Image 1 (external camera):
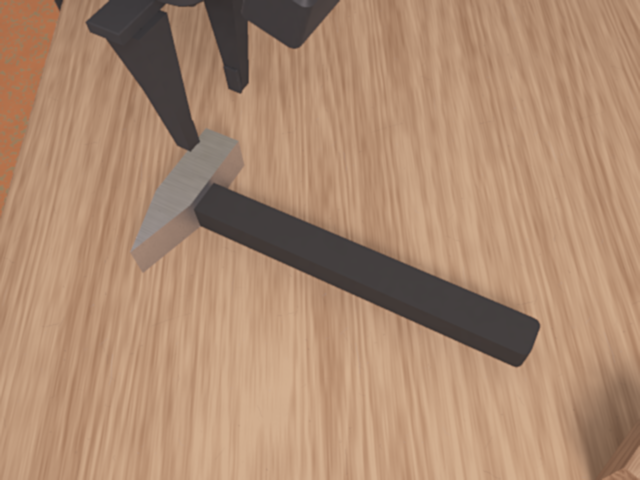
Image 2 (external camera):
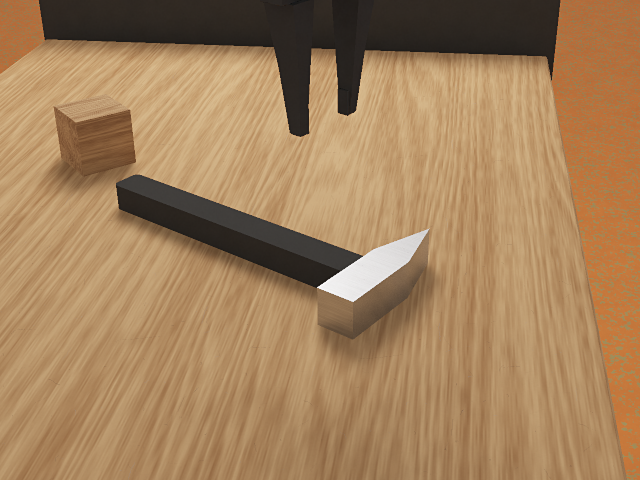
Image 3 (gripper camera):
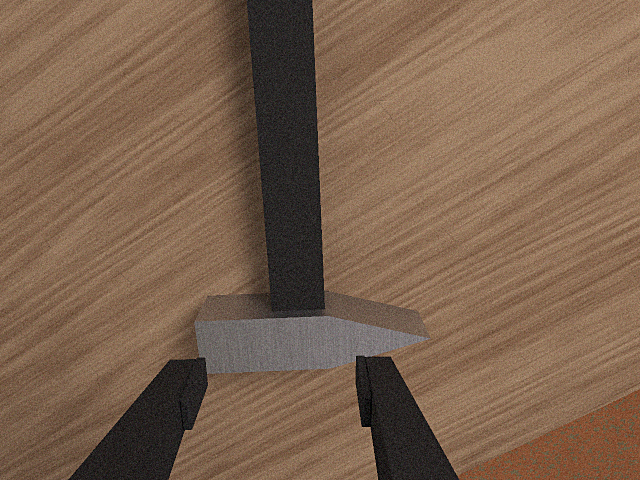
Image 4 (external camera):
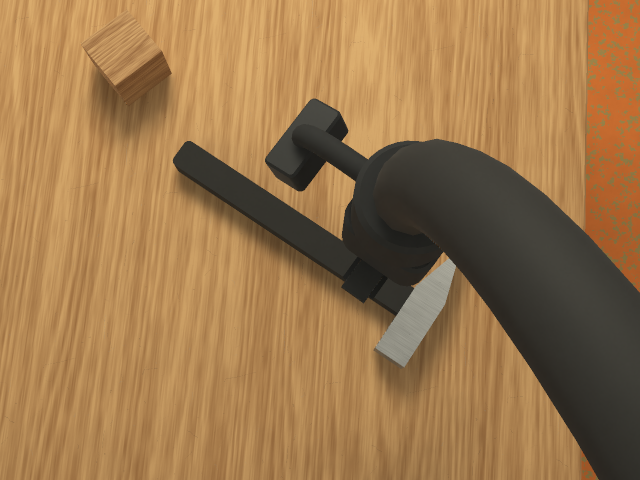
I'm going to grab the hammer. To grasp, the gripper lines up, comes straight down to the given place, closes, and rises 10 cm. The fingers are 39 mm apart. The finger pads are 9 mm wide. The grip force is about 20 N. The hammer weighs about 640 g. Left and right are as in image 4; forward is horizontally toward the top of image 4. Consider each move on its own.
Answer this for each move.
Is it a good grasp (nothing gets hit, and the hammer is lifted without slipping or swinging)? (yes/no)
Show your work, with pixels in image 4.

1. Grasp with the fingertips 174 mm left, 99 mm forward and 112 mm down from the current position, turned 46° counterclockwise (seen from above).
Open fingertips: (174, 151) and (180, 193)
Their height above the table: 6 mm
Way in: clear.
The fingers overlap it by 16 mm from their tips.
They meet a corner or a slope.
That's too steep for friction to hold.
Answer: no

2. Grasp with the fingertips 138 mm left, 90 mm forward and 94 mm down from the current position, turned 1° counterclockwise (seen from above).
Open fingertips: (202, 194) and (228, 158)
Their height above the table: 24 mm
Way in: clear.
Between the pads: nothing. They close 2 mm short of it.
Answer: no
